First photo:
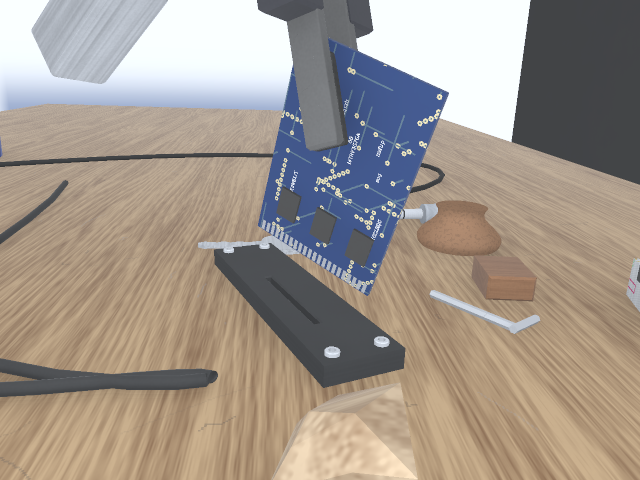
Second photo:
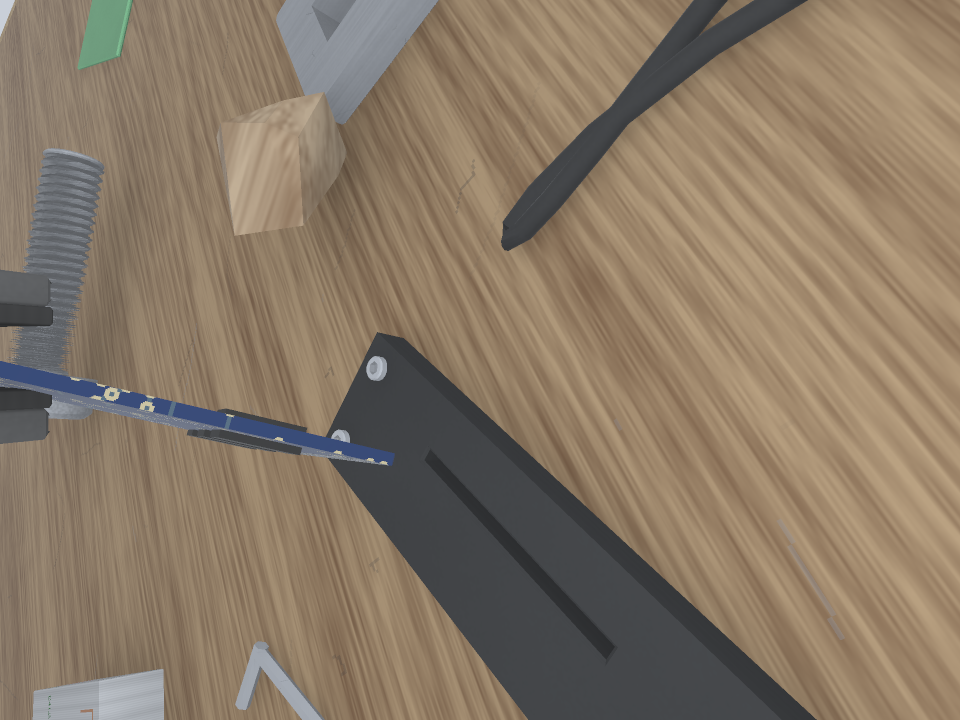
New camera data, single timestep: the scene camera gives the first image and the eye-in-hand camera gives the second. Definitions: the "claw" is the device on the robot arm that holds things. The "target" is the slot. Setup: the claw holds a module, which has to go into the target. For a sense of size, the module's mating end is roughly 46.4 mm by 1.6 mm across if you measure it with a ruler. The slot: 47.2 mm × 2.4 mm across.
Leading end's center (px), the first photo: (311, 258)
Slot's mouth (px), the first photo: (290, 297)
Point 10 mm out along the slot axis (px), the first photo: (291, 272)
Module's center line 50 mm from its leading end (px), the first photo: (351, 123)
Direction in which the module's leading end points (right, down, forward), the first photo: [-0.24, 0.79, 0.57]
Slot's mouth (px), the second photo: (504, 541)
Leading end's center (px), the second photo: (338, 454)
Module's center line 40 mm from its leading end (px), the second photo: (47, 388)
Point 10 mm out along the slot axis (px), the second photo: (462, 544)
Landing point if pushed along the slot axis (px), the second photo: (439, 459)
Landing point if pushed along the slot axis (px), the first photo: (309, 319)

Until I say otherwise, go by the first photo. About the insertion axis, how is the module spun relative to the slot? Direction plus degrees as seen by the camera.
CCW 31°

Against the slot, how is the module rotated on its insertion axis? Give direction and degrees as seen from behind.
Anticlockwise 31°

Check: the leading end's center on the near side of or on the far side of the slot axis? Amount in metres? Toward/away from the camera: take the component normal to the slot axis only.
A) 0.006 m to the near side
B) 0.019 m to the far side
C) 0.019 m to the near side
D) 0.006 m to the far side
C

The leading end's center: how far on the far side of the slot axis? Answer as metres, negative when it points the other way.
-0.019

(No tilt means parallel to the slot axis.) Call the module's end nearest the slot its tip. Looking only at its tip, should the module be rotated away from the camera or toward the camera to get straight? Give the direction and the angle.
Toward the camera, 19°

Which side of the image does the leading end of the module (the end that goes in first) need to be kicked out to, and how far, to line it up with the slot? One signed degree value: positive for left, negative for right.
-12°
